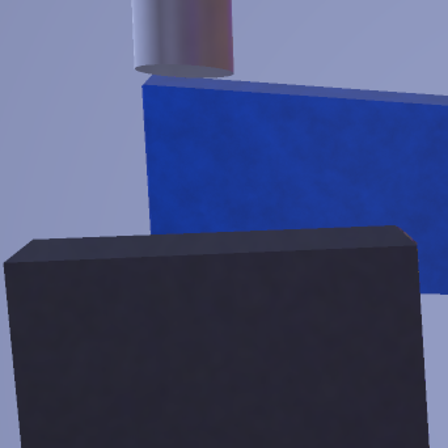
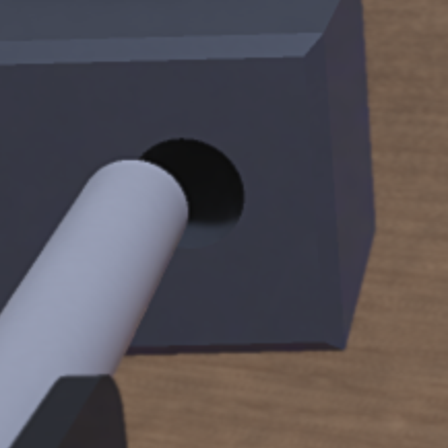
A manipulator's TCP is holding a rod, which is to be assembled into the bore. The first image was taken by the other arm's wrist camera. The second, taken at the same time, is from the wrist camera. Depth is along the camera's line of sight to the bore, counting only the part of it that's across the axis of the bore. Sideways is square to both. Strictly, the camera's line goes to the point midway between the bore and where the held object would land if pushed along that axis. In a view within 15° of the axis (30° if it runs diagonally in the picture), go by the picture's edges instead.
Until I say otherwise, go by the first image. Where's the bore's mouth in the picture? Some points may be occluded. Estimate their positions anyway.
x=241, y=233

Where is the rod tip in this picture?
x=184, y=71

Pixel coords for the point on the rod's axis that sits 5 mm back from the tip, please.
x=182, y=9

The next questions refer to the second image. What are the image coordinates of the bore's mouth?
x=186, y=193

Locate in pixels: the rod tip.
x=134, y=209

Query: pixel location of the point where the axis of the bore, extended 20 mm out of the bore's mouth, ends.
x=131, y=285

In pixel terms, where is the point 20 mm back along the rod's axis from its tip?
x=66, y=328

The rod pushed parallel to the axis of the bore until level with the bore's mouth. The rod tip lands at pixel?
x=171, y=154

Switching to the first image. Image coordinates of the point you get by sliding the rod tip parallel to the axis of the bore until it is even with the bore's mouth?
x=198, y=234
